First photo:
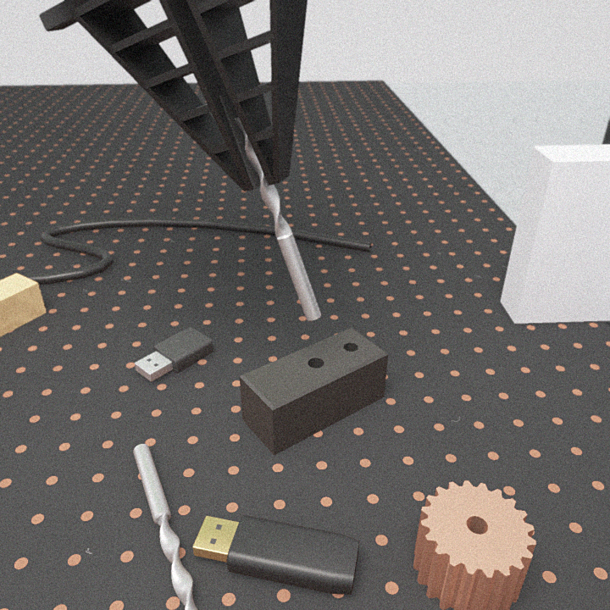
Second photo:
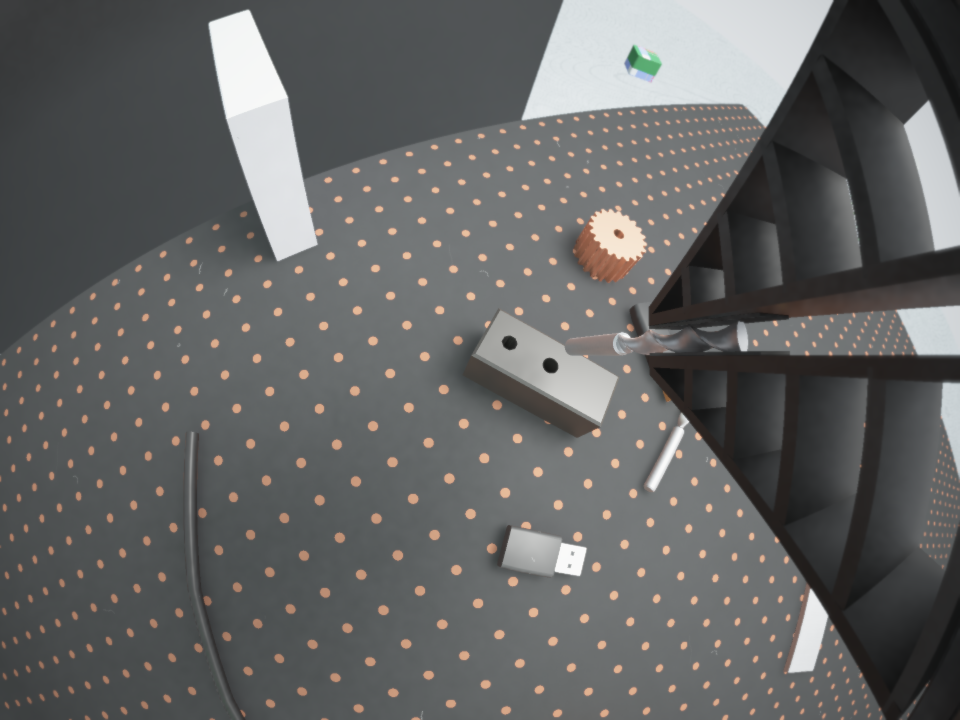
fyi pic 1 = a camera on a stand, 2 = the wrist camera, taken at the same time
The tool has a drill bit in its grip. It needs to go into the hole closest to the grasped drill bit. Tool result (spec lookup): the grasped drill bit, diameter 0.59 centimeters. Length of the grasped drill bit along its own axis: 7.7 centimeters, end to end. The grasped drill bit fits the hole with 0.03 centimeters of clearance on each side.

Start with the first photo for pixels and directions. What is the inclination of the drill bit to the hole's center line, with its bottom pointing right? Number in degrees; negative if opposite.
19
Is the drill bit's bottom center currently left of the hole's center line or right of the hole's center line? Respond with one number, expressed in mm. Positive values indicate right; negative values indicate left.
-1
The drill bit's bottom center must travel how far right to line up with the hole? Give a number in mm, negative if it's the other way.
1
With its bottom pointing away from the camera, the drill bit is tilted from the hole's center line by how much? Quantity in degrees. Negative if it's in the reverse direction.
-9
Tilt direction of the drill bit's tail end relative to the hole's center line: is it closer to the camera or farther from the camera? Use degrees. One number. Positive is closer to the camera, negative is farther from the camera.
-9
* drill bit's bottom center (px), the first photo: (314, 318)
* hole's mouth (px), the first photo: (316, 363)
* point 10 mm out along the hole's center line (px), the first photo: (316, 342)
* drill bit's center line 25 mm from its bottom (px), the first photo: (292, 259)
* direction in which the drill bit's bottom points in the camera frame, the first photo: [0.32, 0.87, 0.37]
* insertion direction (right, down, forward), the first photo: [0.00, 0.85, 0.53]
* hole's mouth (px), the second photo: (550, 365)
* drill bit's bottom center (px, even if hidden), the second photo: (572, 347)
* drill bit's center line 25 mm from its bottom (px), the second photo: (606, 344)
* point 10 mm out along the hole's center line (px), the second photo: (559, 356)
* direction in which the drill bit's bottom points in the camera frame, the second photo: [-0.18, 0.00, 0.98]
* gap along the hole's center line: 21 mm
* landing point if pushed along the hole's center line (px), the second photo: (550, 368)
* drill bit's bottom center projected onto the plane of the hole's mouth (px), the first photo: (313, 362)
